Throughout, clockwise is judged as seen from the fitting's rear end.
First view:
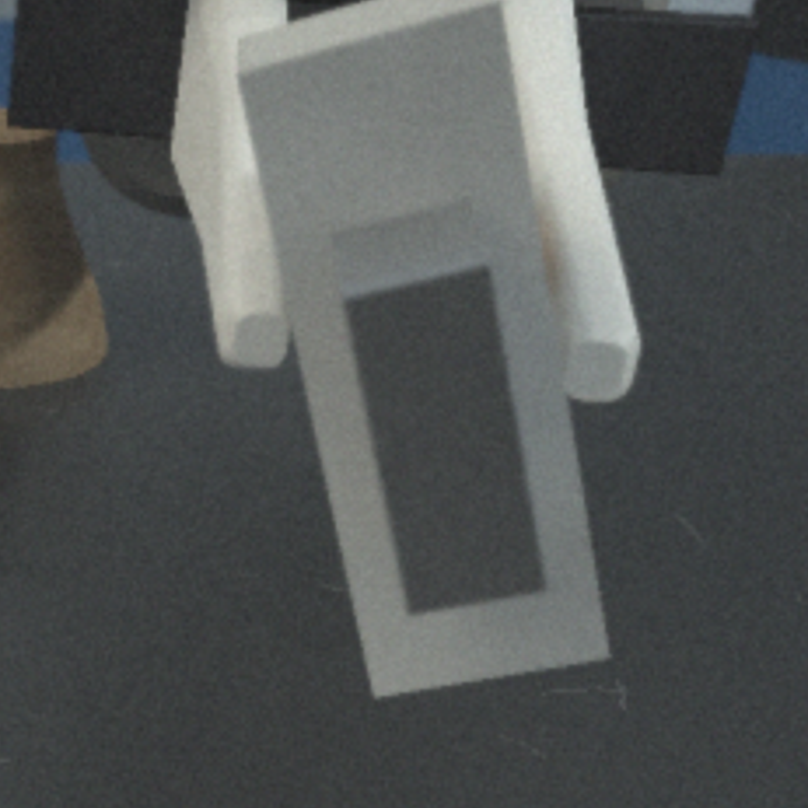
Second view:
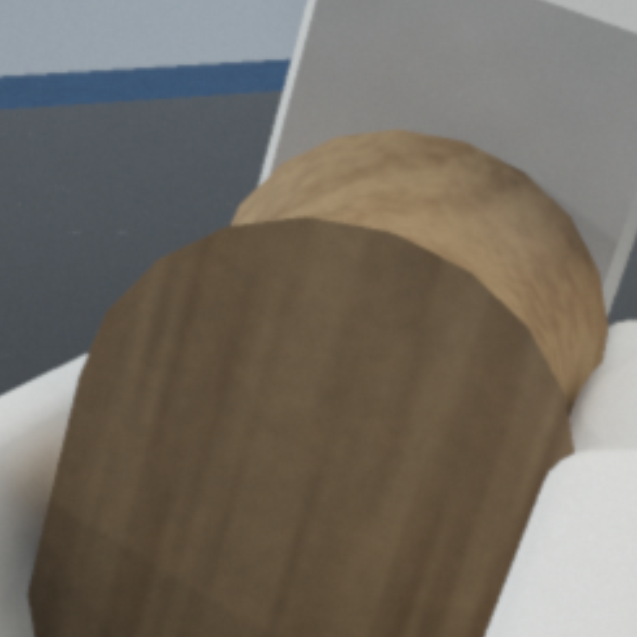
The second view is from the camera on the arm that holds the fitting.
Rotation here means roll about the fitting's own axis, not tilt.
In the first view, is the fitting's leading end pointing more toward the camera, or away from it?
Toward
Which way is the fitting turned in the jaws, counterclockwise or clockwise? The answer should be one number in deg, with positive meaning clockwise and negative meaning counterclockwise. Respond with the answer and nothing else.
+20
